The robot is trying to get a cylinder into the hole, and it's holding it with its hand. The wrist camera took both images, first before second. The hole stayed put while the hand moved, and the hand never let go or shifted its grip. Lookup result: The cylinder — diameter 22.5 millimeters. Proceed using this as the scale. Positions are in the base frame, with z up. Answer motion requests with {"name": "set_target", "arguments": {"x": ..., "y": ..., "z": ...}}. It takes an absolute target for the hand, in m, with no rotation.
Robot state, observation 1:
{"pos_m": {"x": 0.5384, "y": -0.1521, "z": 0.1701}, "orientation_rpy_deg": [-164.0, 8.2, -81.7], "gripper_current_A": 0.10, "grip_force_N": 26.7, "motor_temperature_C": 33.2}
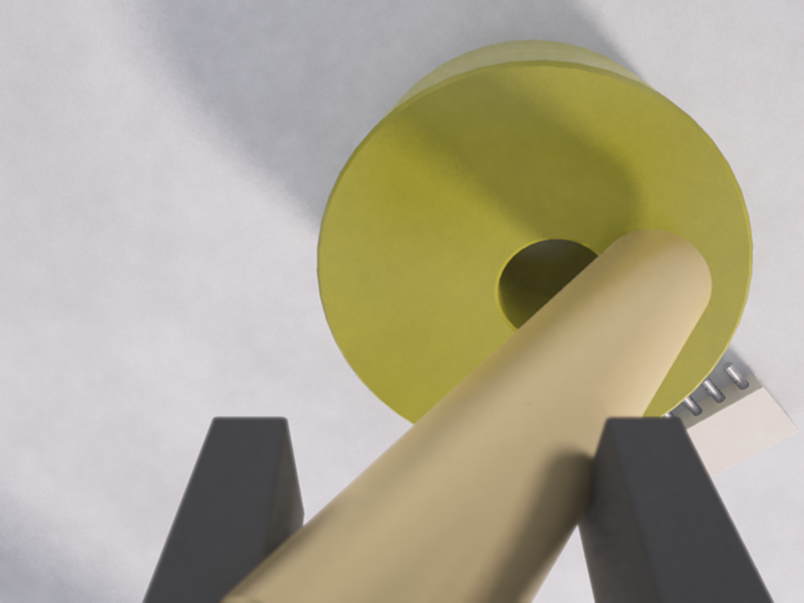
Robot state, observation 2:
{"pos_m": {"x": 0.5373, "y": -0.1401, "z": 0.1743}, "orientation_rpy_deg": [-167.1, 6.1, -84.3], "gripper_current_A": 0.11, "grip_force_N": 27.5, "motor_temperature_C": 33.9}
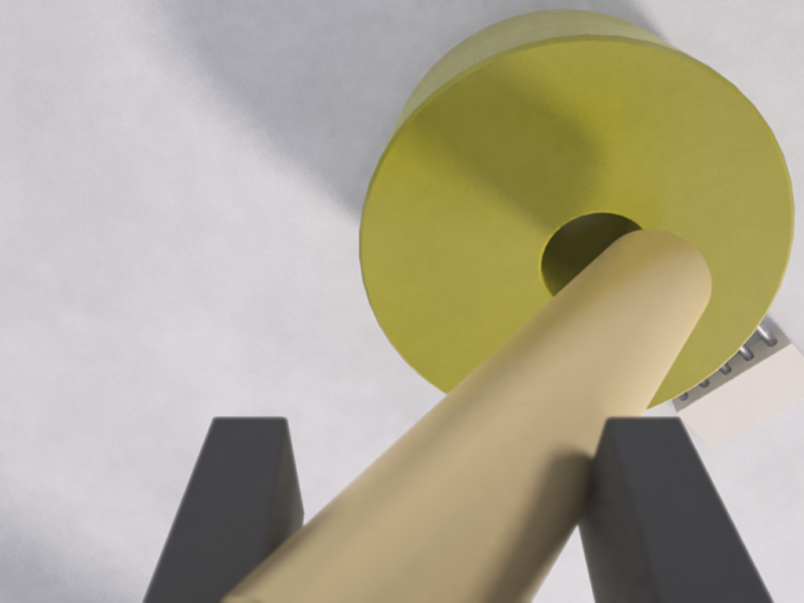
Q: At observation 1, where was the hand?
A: {"x": 0.5384, "y": -0.1521, "z": 0.1701}
